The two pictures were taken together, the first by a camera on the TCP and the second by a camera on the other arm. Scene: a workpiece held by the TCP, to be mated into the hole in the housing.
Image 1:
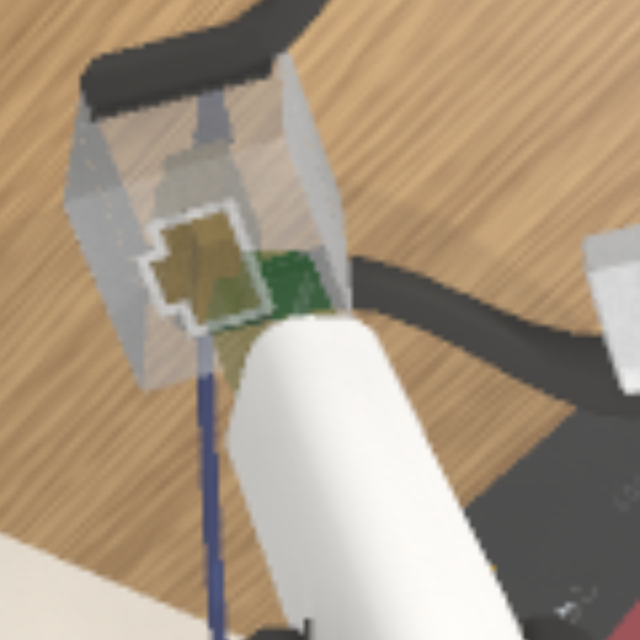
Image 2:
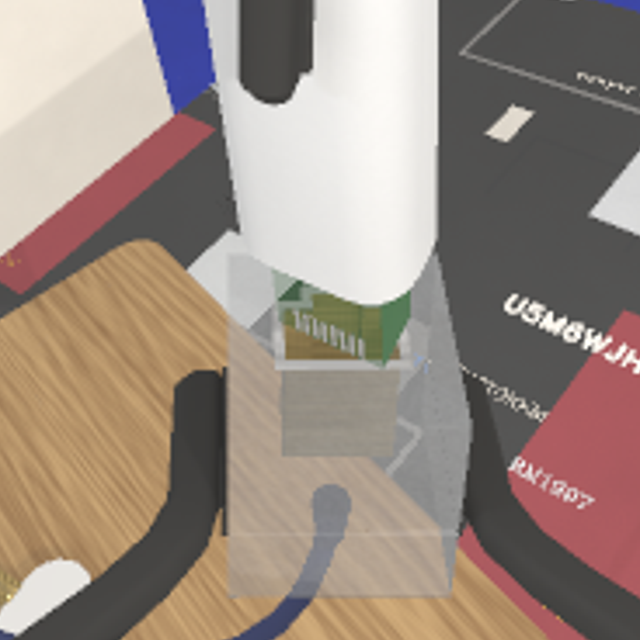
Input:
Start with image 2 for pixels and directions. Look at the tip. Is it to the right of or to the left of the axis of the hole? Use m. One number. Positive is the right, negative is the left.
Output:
0.0004
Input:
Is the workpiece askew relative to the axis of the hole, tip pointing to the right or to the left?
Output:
Right
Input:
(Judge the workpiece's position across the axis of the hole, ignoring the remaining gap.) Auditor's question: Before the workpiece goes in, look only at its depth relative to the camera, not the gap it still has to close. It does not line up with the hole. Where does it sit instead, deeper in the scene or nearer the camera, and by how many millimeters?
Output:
Nearer the camera, 5.4 mm
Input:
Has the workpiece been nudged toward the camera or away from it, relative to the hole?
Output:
Toward it
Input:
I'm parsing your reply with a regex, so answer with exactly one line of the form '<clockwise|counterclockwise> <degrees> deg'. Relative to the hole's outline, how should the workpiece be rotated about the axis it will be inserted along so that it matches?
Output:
counterclockwise 30.7 deg
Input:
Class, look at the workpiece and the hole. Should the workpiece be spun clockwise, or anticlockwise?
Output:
anticlockwise
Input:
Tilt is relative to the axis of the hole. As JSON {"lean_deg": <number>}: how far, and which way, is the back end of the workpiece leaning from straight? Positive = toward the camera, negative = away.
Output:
{"lean_deg": 12.4}
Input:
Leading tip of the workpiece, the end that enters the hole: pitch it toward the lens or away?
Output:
Toward the lens
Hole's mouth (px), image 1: (211, 268)
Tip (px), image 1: (262, 299)
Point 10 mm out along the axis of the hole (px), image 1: (210, 324)
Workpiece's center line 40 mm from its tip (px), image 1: (381, 585)
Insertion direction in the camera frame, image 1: [-0.04, -0.35, 0.94]
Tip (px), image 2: (344, 319)
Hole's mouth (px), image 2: (340, 334)
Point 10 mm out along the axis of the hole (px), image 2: (344, 264)
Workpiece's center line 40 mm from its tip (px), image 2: (323, 48)
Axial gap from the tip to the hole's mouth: 0.0079 m
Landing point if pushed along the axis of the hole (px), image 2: (341, 374)
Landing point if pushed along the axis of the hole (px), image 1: (261, 255)
